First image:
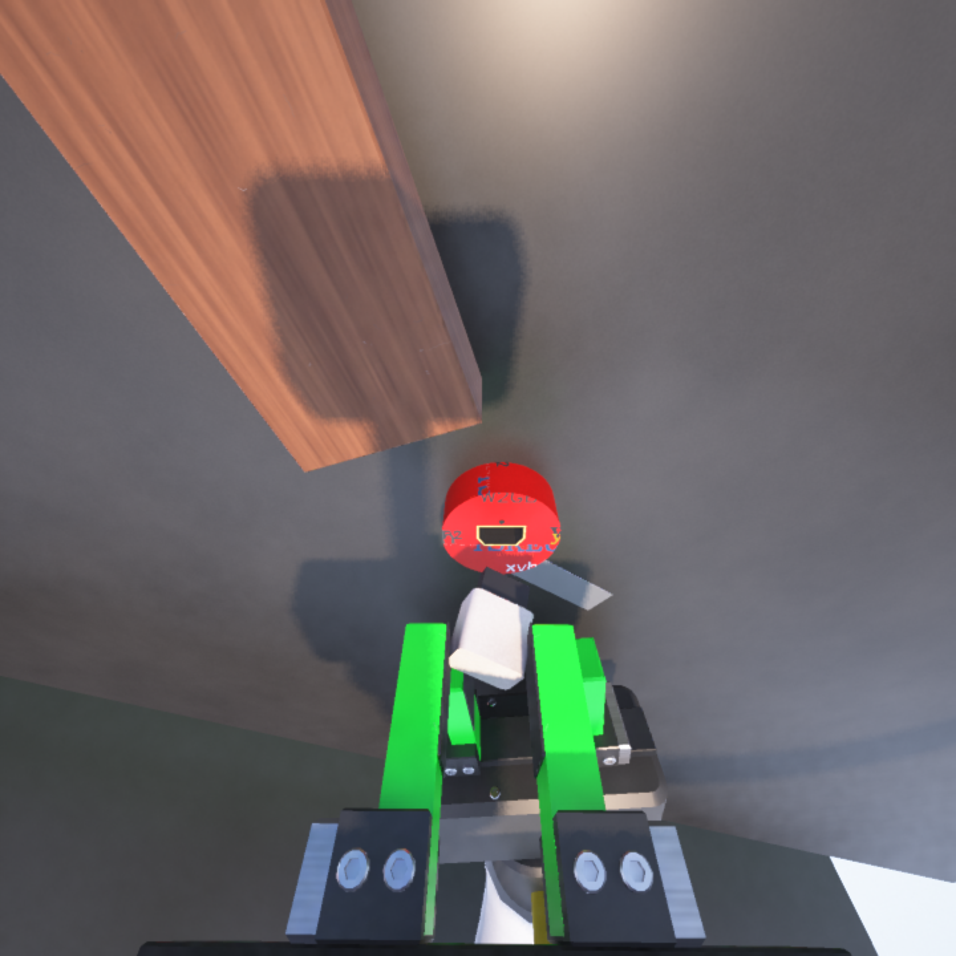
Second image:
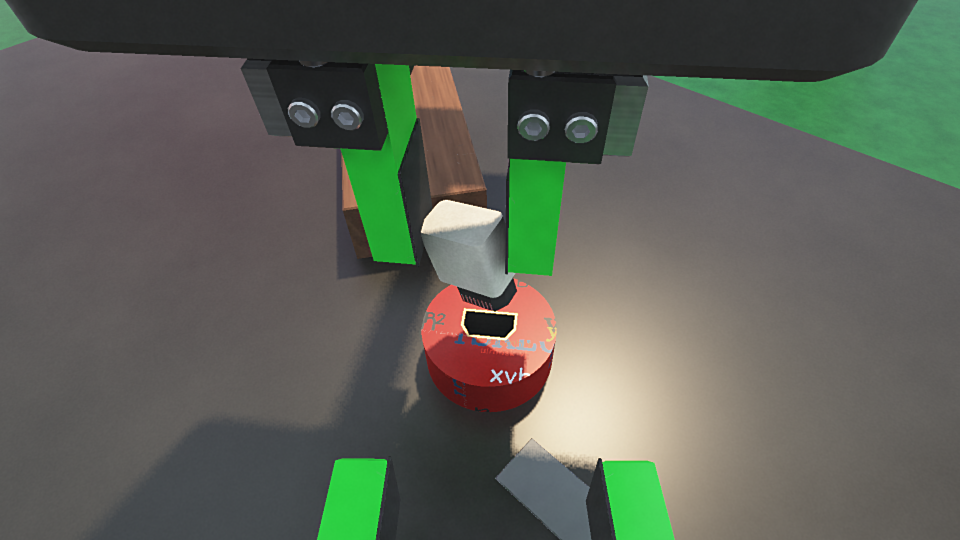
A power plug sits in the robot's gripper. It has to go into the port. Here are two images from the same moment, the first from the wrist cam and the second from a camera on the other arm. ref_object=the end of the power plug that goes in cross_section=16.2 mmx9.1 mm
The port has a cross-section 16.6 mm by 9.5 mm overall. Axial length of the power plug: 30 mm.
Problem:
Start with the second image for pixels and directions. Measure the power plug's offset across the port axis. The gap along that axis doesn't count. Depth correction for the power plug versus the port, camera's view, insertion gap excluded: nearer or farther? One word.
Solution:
farther

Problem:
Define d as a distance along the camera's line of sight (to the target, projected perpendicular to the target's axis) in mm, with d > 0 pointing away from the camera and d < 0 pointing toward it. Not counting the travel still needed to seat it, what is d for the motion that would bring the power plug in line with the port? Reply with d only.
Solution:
2.7

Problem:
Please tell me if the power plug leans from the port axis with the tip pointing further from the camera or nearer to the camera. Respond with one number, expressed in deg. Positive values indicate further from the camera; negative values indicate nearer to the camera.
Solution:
-2

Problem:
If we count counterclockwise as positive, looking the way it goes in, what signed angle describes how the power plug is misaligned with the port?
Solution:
-23°

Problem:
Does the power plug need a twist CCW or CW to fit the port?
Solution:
It needs a 23° twist CCW.

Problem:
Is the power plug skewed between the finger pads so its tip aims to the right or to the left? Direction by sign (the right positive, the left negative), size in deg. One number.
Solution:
12

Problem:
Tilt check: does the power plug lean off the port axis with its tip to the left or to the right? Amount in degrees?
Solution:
right, 12°

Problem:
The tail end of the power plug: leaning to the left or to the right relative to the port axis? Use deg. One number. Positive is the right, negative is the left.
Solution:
-12
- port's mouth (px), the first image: [500, 536]
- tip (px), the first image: [502, 582]
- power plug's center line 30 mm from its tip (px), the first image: [484, 669]
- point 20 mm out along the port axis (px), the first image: [503, 580]
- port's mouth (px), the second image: [488, 324]
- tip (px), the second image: [486, 295]
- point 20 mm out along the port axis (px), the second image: [487, 285]
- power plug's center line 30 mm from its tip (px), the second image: [459, 222]
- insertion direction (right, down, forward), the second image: [0.03, 0.65, 0.76]
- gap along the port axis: 18.7 mm
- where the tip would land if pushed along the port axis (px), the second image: [487, 331]
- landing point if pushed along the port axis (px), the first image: [500, 541]
